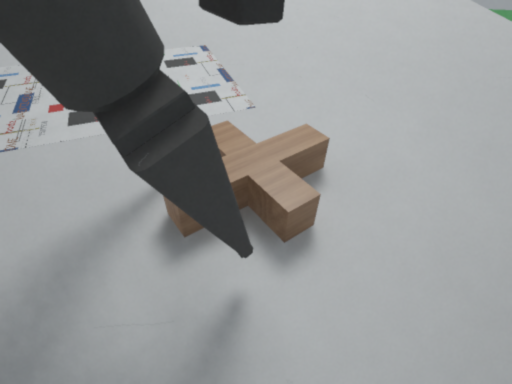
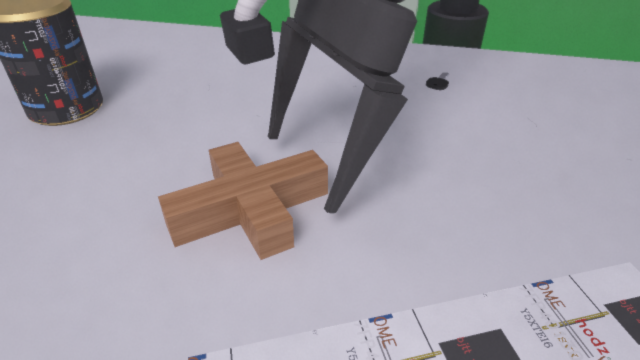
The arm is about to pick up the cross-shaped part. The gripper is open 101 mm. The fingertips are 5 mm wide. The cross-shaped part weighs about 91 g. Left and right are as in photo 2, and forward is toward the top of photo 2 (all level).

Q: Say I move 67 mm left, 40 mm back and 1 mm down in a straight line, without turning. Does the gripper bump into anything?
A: Yes
